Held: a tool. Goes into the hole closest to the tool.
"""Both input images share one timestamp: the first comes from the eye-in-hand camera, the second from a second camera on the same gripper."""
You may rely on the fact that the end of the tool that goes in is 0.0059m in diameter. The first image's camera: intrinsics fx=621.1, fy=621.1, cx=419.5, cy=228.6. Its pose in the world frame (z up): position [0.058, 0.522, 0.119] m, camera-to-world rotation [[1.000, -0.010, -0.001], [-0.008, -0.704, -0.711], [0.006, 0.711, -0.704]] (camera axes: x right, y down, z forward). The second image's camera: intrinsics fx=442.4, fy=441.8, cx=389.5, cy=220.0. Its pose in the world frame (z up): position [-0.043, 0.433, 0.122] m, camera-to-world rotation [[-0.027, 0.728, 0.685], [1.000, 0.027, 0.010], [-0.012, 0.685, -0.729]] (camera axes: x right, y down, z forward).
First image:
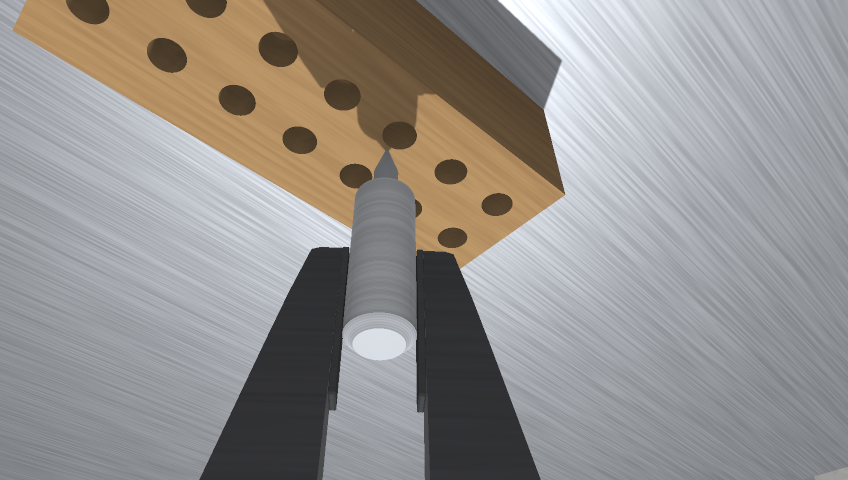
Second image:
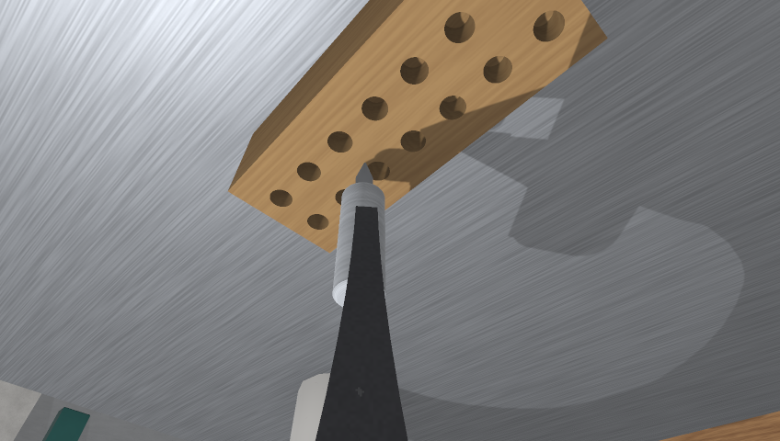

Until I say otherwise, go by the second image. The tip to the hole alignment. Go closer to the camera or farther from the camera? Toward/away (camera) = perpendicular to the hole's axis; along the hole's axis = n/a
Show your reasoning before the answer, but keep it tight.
The second image: tip at [364, 163], hole at [377, 171]
The first image: tip at [387, 151], hole at [399, 135]
Let g be the gap along the axis, d the offset away from the second image's camera, and s the offset to the right in the second image
s ≈ -4.8 mm
In the second image it looks -2.4 mm out along the axis: 0.6 g + 0.8 d + 0.02 s = -2.4
In the first image it looks -3.1 mm across the axis (right is positive): 1.0 d + 0.01 s = -3.1
Solving: g = 0.2 mm, d = -3.1 mm
=> farther

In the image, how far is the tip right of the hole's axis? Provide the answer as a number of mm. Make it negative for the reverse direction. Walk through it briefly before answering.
Tip at [364, 163], hole at [377, 171]
Gap along the axis ≈ 0.2 mm
Pushed straight in, it lands at [364, 163]
Its miss has a component of 13.5 px left
Scale that way ≈ 2.81 px/mm
Offset = 13.5 / 2.81 = 4.8 mm
=> -4.8

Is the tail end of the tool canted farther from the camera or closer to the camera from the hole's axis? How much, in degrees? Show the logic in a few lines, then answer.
If it were straight, the tool would be seen about 36° from end-on
It's seen about 36° from end-on
Its tail end leans 36 - 36 = 0°
=> 0°

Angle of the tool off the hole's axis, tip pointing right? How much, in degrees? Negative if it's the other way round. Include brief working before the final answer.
Tip at [364, 163]
20 mm back along its center line: [363, 200]
If it were straight, that would be at [361, 200]
The difference has a component of 1.7 px right
At about 3.13 px/mm, that's 1.7 / 3.13 = 0.5 mm
Its tail end leans asin(0.5 / 20) = 1° that way, so its tip points left
=> -1
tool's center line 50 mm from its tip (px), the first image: [380, 306]
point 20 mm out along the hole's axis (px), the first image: [398, 189]
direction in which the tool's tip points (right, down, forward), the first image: [-0.01, -0.69, 0.72]
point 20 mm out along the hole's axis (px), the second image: [376, 208]
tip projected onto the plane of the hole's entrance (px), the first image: [387, 150]

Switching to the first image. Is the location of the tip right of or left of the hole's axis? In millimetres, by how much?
left, 3.0 mm

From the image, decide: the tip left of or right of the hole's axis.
left
